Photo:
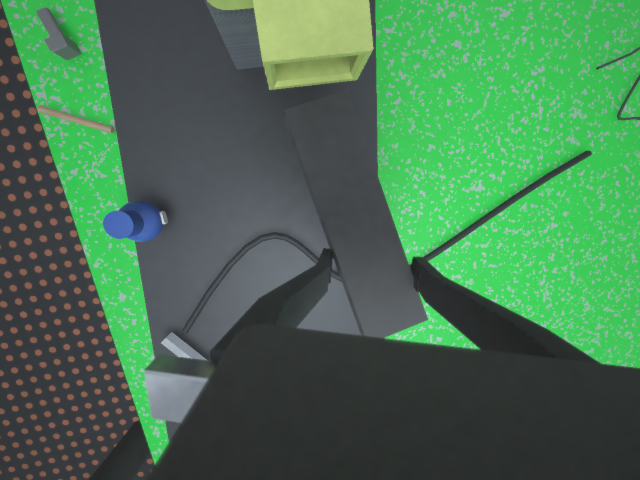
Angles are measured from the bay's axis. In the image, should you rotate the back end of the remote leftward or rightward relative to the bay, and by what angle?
Leftward, 12°

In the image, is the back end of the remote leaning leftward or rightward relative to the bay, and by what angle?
Rightward, 12°

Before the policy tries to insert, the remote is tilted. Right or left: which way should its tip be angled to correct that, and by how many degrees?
Right, 12 degrees

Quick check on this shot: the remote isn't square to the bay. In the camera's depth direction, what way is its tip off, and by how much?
Away from the camera, 7°

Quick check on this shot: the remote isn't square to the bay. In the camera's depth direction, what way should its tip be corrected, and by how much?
Toward the camera, 7°

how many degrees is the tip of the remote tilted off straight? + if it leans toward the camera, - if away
-7°

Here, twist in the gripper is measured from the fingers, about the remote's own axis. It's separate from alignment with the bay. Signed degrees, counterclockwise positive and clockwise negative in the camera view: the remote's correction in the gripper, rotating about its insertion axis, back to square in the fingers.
10°

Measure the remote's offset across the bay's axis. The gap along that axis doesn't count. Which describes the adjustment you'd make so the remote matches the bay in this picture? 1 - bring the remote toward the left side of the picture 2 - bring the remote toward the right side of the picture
2

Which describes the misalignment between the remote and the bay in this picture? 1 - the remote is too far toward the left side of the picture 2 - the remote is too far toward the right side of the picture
1

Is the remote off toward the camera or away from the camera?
away from the camera

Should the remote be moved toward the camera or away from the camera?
toward the camera

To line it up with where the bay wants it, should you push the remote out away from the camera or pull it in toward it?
Pull in
